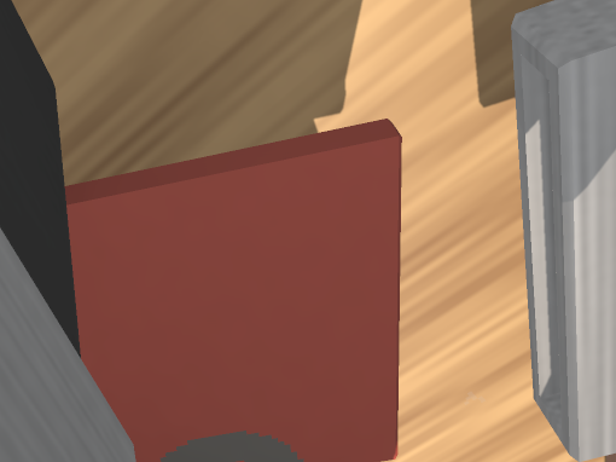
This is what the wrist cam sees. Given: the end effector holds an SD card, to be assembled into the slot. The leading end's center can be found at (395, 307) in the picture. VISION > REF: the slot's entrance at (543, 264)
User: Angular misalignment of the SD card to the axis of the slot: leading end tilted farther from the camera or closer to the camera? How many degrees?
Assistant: Farther, 5 degrees
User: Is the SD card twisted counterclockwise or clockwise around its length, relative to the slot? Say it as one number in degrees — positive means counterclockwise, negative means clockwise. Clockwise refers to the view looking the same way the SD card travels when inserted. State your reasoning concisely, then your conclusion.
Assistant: Across its leading end, its midline runs from (393, 447) to (397, 126)
Matched to the slot, that would run from (393, 447) to (397, 126)
So it's rolled about 0°
Answer: 0
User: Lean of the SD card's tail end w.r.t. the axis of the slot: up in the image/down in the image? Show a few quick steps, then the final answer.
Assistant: Leading end at (395, 307)
10 mm back along its center line: (228, 338)
If it were straight, that would be at (232, 355)
The difference has a component of 17.2 px up in the image
At about 16.18 px/mm, that's 17.2 / 16.18 = 1.1 mm
Its tail end leans asin(1.1 / 10) = 6° that way, so its leading end points down in the image
Answer: Up
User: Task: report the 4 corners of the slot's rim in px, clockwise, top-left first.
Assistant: (520, 54), (548, 80), (561, 431), (539, 397)
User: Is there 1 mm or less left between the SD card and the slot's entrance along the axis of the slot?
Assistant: No
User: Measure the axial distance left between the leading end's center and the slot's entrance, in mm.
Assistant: 8.5 mm
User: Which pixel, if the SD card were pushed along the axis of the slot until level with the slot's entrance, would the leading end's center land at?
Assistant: (543, 264)
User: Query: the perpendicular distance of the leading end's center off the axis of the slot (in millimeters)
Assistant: 0.0 mm
